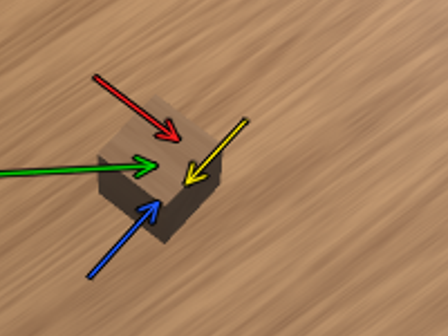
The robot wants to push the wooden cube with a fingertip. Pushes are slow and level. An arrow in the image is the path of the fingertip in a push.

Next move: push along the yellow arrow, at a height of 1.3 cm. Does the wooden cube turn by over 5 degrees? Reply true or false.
true
